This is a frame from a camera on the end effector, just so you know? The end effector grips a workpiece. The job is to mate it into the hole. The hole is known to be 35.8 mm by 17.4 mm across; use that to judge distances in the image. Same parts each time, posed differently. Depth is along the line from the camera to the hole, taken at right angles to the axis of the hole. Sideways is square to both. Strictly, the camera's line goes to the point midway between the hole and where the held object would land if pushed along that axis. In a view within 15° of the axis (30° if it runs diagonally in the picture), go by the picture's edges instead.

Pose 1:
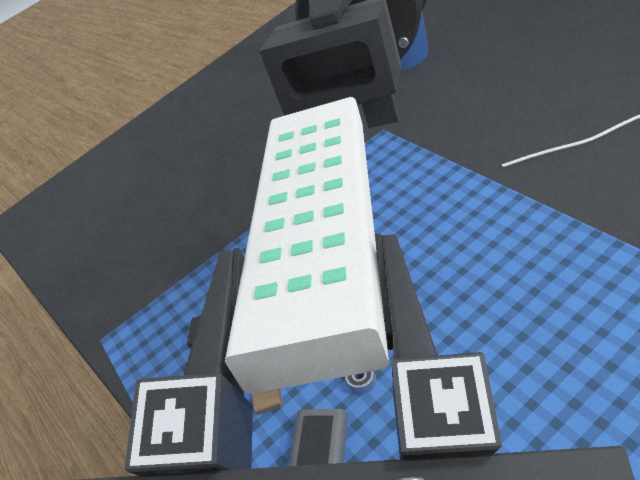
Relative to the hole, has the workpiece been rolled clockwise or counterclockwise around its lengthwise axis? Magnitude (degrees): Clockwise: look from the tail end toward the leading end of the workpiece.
Clockwise, 1 degree

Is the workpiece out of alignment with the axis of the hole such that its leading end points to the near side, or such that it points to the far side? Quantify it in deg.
Far side, 6 degrees

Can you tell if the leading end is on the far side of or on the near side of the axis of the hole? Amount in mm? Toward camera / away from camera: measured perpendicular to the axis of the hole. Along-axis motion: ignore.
Far side, 4.3 mm

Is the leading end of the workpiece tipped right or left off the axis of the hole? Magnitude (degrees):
Left, 8 degrees

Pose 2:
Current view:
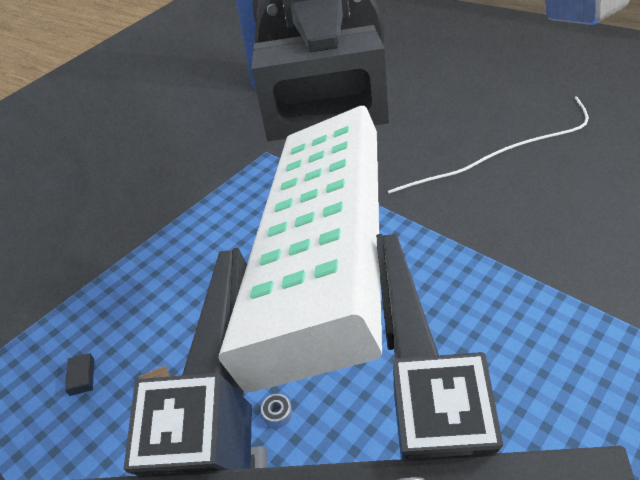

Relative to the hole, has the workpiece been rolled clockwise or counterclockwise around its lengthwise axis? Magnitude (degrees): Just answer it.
Counterclockwise, 17 degrees

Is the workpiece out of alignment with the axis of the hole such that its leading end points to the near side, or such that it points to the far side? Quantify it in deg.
Far side, 5 degrees

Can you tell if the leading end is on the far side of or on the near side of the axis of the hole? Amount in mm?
Far side, 7.6 mm

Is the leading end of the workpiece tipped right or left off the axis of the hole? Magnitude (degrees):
Right, 7 degrees
